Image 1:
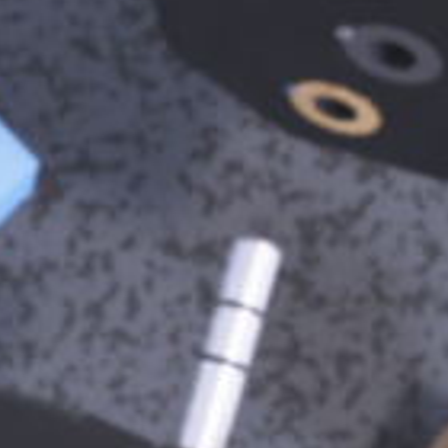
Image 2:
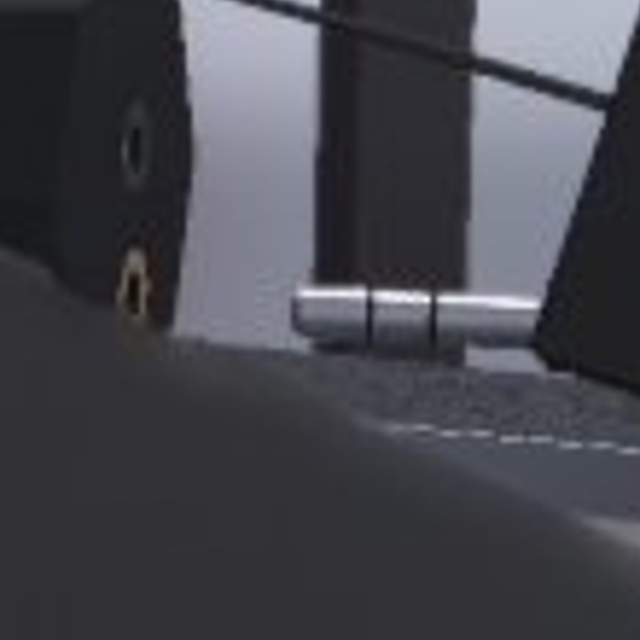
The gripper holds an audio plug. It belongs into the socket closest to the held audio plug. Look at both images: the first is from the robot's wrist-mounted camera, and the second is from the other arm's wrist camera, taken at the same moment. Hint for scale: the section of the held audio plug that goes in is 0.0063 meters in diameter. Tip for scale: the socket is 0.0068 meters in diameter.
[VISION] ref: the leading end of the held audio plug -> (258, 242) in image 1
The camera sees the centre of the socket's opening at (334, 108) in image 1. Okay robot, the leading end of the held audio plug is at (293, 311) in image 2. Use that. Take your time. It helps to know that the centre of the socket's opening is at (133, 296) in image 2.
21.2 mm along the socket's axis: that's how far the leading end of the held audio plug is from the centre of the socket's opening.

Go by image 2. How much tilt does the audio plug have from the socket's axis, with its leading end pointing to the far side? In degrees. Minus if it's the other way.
-7
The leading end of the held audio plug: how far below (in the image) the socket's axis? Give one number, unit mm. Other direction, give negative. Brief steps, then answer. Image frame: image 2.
Leading end at (293, 311), socket at (133, 296)
Gap along the axis ≈ 21.2 mm
Pushed straight in, it lands at (127, 300)
Its miss has a component of 3.7 px toward the bottom of the picture
Scale that way ≈ 7.87 px/mm
Offset = 3.7 / 7.87 = 0.5 mm
So: 0.5
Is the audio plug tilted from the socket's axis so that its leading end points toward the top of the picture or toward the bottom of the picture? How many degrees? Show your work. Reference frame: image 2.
Leading end at (293, 311)
20 mm back along its center line: (459, 320)
If it were straight, that would be at (457, 323)
The difference has a component of 2.9 px toward the top of the picture
At about 8.29 px/mm, that's 2.9 / 8.29 = 0.3 mm
Its rear end leans asin(0.3 / 20) = 1° that way, so its leading end points toward the bottom of the picture
So: down, 1°
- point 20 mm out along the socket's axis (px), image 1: (278, 241)
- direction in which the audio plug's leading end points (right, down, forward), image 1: [0.29, -0.95, 0.09]
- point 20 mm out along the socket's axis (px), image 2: (288, 307)
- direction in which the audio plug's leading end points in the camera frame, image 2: [-0.96, -0.03, 0.28]
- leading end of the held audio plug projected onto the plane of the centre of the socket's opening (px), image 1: (318, 101)
